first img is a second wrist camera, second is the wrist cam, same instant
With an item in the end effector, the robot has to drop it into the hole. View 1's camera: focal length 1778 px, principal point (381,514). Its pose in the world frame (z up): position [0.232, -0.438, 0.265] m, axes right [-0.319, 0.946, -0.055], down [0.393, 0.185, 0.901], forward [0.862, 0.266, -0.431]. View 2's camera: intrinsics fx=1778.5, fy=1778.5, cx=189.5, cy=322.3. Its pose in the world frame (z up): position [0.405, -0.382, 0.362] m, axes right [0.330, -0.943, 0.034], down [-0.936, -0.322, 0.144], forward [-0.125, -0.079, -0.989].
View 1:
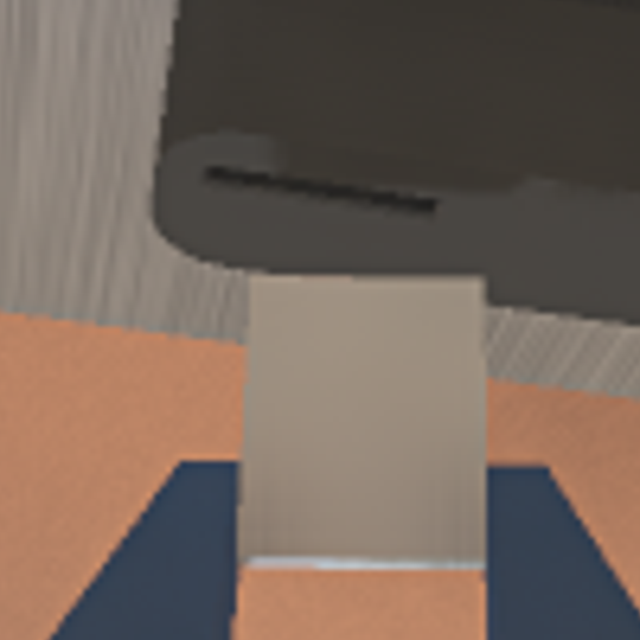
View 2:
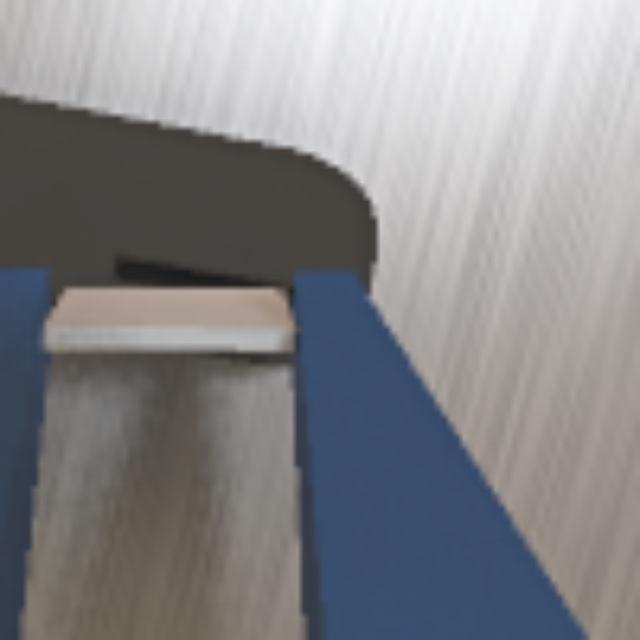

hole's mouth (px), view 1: (322,193)
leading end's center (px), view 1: (367,281)
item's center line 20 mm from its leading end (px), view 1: (363,453)
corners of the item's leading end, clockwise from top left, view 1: (250,274), (483,277), (482,288), (252,285)
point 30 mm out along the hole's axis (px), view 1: (301,442)
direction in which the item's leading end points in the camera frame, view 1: [0.01, -0.91, 0.42]
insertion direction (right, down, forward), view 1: [0.06, -0.90, 0.43]
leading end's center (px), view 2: (175,297)
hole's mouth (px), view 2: (218,287)
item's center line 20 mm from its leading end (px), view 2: (171,321)
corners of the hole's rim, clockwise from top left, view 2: (118,257), (321,294), (317,316), (114,279)
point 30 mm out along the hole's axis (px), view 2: (232,323)
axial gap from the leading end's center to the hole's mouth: 11 mm
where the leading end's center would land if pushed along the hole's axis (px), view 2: (172,285)
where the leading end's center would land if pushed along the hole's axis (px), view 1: (373,196)
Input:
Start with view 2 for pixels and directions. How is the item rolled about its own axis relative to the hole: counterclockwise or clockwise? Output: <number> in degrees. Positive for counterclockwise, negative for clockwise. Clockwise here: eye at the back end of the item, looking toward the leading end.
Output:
10.0
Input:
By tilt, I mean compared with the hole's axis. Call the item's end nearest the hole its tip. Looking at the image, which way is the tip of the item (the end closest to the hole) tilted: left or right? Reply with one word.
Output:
right
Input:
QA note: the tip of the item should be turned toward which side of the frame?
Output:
Left
